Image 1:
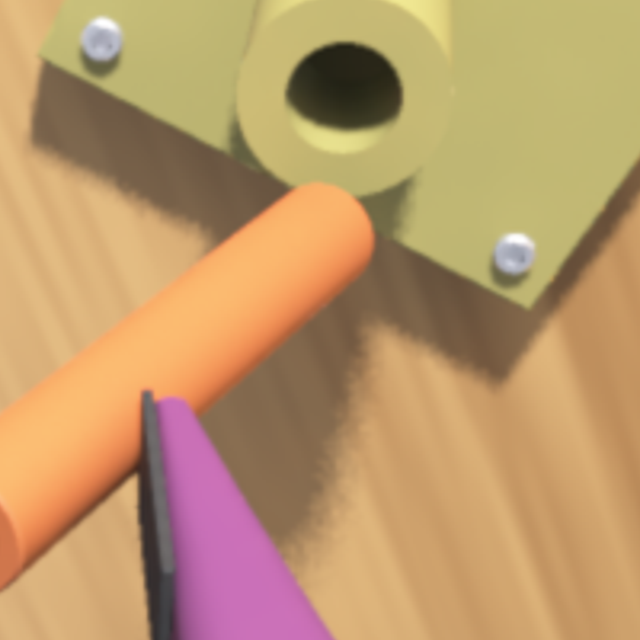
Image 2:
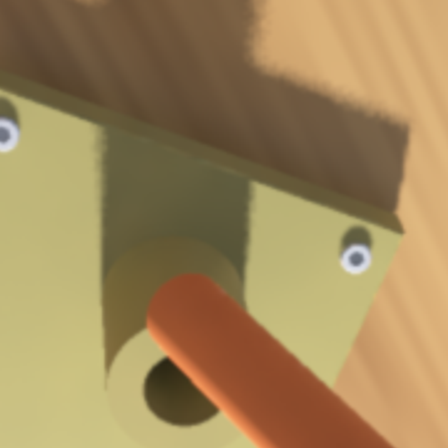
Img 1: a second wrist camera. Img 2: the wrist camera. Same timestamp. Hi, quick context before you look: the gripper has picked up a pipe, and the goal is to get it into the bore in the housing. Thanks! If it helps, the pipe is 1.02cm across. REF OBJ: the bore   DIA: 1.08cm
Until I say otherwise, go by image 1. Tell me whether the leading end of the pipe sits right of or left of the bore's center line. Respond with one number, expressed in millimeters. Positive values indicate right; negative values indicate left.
-0.5

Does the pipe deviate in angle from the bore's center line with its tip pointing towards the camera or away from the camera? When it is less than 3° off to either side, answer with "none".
none

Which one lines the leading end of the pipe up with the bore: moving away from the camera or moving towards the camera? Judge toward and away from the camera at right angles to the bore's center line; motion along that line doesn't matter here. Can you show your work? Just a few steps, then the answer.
Image 1: tip at (322, 236), bore at (343, 98)
Image 2: tip at (185, 312), bore at (186, 389)
Let g be the gap along the axis, d the offset away from image 1's camera, and s the offset to the right in image 1
s ≈ -0.5 mm
In image 1 it looks 12.9 mm out along the axis: 0.36 g + 0.93 d = 12.9
In image 2 it looks -9.2 mm out along the axis: 0.49 g - 0.87 d - 0.05 s = -9.2
Solving: g = 3.4 mm, d = 12.5 mm
Answer: towards

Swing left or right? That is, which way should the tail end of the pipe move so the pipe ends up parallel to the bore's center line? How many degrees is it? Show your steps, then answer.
Tip at (322, 236)
50 mm back along its center line: (57, 455)
If it were straight, that would be at (289, 522)
The difference has a component of 239.8 px left
At about 13.34 px/mm, that's 239.8 / 13.34 = 18.0 mm
Its tail end leans asin(18.0 / 50) = 21° that way, so its tip points right
Answer: right, 21°
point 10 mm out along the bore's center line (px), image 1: (339, 139)
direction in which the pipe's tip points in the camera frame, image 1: [0.52, -0.44, 0.73]
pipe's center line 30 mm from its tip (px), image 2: (304, 429)
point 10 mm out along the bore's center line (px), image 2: (191, 429)
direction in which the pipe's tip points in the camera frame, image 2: [-0.52, -0.52, 0.68]
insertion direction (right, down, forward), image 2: [-0.18, -0.57, 0.80]
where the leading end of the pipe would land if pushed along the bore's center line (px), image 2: (183, 300)
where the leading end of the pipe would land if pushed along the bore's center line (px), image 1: (324, 221)
